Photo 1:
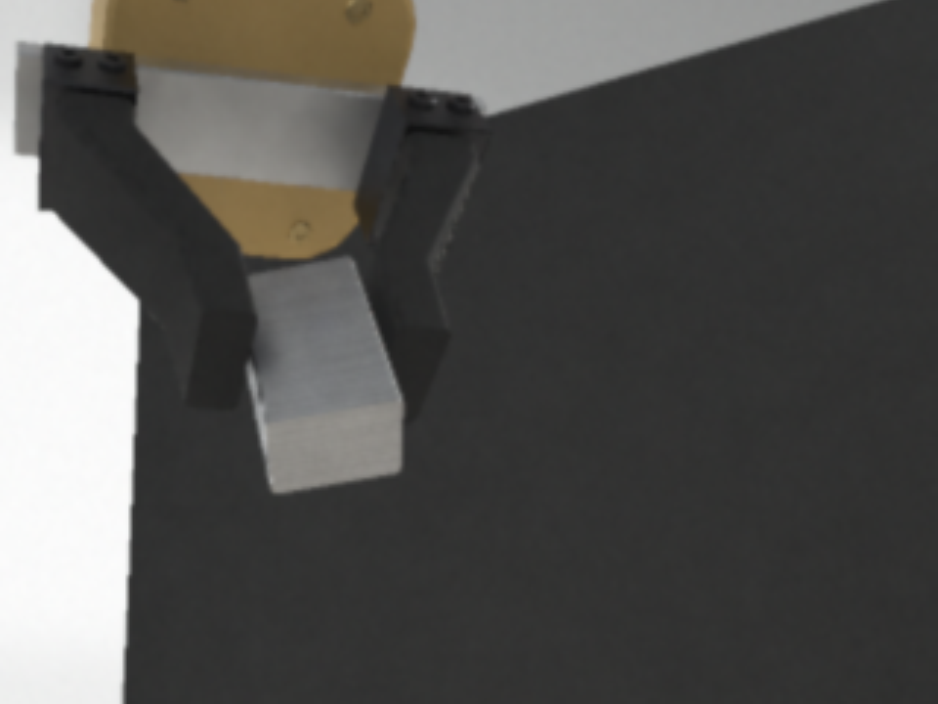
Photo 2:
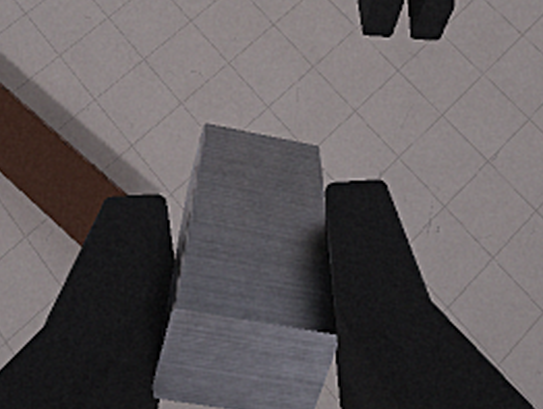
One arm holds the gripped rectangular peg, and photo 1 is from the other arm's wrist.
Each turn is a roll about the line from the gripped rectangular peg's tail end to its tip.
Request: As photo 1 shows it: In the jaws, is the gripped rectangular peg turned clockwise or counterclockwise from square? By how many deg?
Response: counterclockwise, 18°
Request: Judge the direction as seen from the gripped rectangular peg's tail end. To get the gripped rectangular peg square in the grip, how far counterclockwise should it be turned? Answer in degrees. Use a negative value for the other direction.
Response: 18
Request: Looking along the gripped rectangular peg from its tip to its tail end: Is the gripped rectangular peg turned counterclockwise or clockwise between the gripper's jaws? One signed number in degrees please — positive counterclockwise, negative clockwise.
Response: 18
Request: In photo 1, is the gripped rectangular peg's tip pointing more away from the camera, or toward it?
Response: toward
